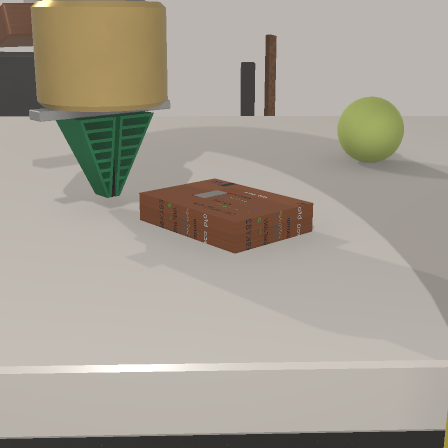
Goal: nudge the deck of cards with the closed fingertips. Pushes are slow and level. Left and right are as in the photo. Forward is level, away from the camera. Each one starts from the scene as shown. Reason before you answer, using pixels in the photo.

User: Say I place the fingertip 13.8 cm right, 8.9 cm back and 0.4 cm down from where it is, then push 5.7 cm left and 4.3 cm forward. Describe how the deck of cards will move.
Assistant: Center of mass: (223, 211)
Path: (336, 242) to (231, 220)
Looking along the push, its line passes 0.1 cm left of the center of mass.
That leaves almost no lever to turn it.
Answer: It slides along with almost no turn.

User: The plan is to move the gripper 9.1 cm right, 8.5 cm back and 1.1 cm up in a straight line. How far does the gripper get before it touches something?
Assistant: Path of the gripper's tip: (107, 194) to (250, 213)
Height above the table: 0.9 cm to 2.0 cm
After 3.1 cm, a finger hits the deck of cards at (153, 190).
Answer: About 3.1 cm

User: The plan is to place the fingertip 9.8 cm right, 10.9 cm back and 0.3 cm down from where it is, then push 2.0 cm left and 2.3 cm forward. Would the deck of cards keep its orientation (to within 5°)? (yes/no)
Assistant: Center of mass: (223, 211)
Path: (264, 252) to (225, 238)
Looking along the push, its line passes 2.9 cm left of the center of mass.
Pushing on the left turns it clockwise.
Answer: no
